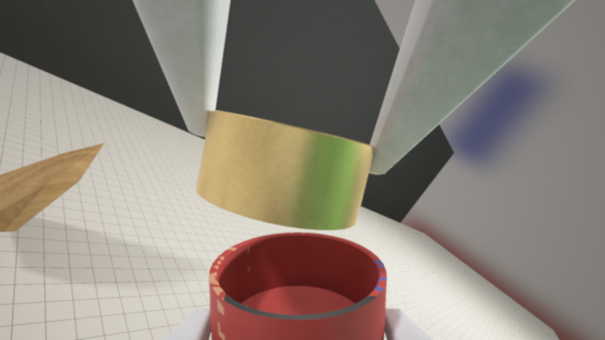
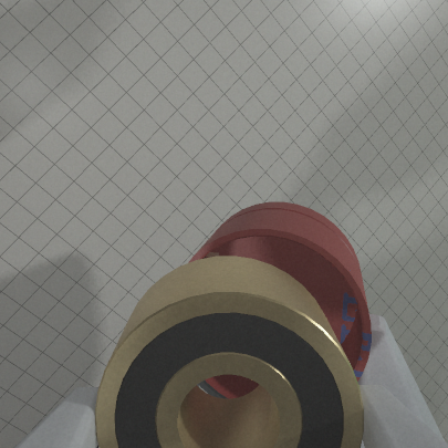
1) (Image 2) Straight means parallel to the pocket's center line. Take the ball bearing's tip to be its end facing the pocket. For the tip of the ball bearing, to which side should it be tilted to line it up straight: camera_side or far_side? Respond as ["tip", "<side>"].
["tip", "camera_side"]
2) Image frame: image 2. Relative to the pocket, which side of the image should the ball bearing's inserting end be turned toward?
Right
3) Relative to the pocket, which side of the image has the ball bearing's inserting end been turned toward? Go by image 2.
Left
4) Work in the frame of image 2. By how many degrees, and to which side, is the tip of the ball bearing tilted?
11° to the left
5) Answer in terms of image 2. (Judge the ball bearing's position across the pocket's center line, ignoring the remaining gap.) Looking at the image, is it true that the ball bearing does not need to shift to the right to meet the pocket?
No
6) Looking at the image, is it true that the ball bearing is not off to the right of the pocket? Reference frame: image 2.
Yes
